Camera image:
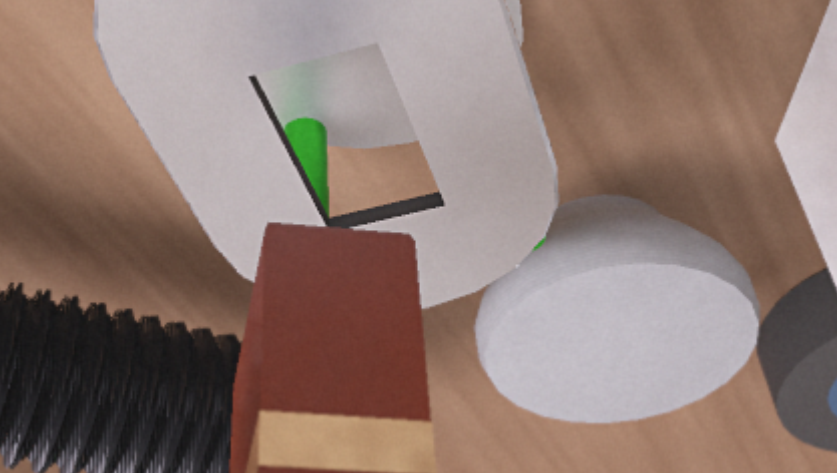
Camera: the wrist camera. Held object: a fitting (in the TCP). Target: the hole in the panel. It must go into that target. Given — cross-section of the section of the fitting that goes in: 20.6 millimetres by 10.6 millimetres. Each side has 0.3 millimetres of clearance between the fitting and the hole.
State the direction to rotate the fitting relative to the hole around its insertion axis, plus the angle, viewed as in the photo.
counterclockwise, 27°

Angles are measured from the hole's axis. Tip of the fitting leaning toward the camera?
Yes

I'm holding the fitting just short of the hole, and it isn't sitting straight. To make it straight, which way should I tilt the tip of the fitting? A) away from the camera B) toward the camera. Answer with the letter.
A

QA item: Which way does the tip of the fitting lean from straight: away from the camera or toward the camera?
The tip leans 2° toward the camera.

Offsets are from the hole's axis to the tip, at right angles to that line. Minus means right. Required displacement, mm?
-3.2 mm

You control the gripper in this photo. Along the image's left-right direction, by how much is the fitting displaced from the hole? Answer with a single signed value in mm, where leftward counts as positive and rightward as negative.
+3.2 mm
